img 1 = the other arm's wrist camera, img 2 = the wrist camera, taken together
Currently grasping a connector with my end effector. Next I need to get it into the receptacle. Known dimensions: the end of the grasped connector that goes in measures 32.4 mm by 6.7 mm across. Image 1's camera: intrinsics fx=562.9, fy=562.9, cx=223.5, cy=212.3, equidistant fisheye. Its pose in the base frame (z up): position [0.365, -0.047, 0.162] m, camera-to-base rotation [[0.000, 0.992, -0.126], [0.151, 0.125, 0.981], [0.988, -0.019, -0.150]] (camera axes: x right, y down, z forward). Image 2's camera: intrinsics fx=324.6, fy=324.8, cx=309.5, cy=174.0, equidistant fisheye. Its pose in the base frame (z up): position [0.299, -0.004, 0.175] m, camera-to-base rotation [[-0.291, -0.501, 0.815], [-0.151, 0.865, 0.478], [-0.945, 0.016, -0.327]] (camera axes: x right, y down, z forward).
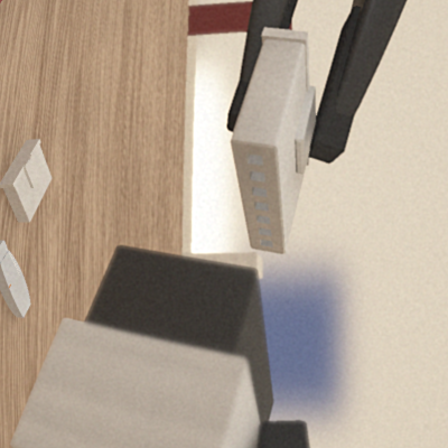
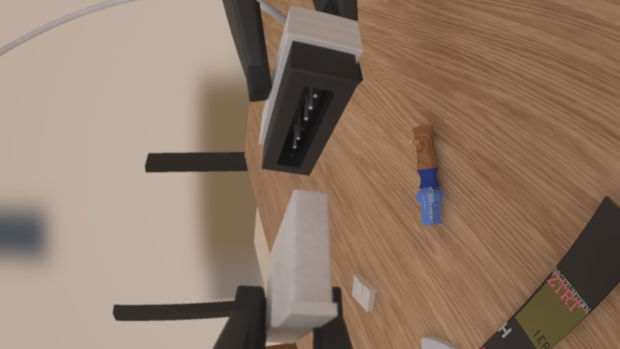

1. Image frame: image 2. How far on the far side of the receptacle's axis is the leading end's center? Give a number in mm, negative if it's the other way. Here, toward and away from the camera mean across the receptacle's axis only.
2.9
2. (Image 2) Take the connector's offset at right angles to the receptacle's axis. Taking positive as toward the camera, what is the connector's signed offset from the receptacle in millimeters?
-2.9 mm
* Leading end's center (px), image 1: (261, 206)
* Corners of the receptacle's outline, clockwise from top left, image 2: (304, 85), (335, 92), (300, 168), (276, 164)
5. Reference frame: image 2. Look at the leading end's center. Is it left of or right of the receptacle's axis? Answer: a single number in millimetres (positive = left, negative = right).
1.3
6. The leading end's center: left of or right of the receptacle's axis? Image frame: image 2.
Left
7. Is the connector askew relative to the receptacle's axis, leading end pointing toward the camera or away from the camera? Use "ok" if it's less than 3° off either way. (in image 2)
Away
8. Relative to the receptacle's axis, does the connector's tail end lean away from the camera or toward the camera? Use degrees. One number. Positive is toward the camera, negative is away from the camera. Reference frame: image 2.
6.4
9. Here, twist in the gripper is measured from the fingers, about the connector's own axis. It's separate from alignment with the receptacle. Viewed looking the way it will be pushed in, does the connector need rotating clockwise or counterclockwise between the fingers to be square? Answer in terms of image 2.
counterclockwise
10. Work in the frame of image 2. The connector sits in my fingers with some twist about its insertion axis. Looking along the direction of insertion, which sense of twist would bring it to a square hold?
Counterclockwise
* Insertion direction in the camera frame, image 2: [0.01, -0.86, 0.51]
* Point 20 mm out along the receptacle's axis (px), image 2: (300, 203)
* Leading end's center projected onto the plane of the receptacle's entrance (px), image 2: (296, 140)
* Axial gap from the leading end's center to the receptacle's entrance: 25.2 mm
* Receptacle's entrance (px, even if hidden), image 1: (212, 338)
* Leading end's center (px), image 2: (293, 229)
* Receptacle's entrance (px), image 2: (301, 133)
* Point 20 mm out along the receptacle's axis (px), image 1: (248, 219)
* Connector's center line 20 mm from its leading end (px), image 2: (292, 317)
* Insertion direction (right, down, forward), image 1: [-0.26, 0.78, -0.57]
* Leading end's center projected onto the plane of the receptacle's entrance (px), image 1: (219, 349)
